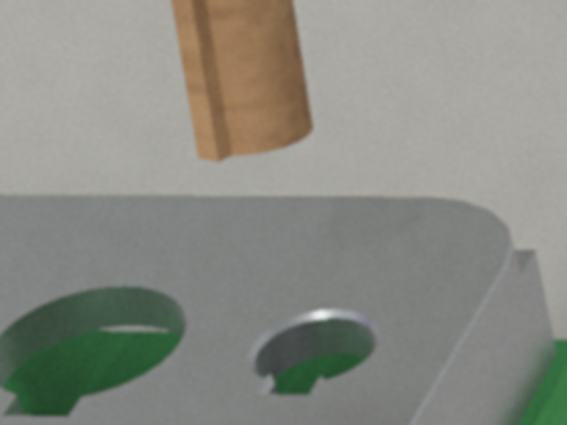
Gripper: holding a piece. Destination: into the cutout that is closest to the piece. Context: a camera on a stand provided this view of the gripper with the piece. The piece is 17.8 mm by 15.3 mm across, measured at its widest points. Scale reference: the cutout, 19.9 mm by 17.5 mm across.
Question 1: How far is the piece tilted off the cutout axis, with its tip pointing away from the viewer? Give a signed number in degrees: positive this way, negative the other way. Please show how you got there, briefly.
If it were straight, the piece would be seen about 62° from end-on
It's seen about 71° from end-on
Its tail end leans 71 - 62 = 9° away from the viewer, so its tip points toward the viewer
So: -9
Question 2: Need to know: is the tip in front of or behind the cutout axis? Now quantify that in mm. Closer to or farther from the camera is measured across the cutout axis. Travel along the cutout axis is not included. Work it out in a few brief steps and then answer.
Tip at [258, 135], cutout at [313, 346]
Gap along the axis ≈ 30.3 mm
Pushed straight in, it lands at [304, 318]
Its miss has a component of 29.7 px away from the viewer
Scale that way ≈ 3.59 px/mm
Offset = 29.7 / 3.59 = 8.3 mm
So: behind, 8.3 mm
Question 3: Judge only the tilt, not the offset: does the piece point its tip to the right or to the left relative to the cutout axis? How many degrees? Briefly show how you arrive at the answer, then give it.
Tip at [258, 135]
10 mm back along its center line: [247, 66]
If it were straight, that would be at [243, 72]
The difference has a component of 5.5 px to the right
At about 7.27 px/mm, that's 5.5 / 7.27 = 0.8 mm
Its tail end leans asin(0.8 / 10) = 5° that way, so its tip points to the left
So: left, 5 degrees
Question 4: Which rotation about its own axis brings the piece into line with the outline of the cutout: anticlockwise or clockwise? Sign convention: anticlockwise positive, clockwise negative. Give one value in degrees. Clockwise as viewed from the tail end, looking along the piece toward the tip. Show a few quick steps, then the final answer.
Across its tip, its midline runs from [214, 157] to [302, 113]
Matched to the cutout, that would run from [233, 158] to [283, 111]
So it's rolled about 21° clockwise
So: 21
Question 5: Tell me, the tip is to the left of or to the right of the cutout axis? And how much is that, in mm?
left, 0.4 mm
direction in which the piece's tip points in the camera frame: [0.16, 0.88, 0.44]
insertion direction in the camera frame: [0.23, 0.79, 0.57]
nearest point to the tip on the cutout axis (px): [268, 162]
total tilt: 10 degrees
